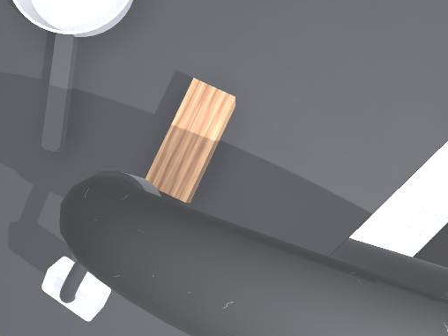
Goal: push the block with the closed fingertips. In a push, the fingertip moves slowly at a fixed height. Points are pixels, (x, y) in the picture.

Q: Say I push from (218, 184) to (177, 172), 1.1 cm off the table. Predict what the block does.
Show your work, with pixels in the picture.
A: In the picture, it goes mostly left.
The center of mass is at (191, 142).
The push's line passes below the center of mass.
Pushing left, below the center of mass, turns it clockwise.
Answer: It slides, and turns clockwise by about 35° (seen from above).
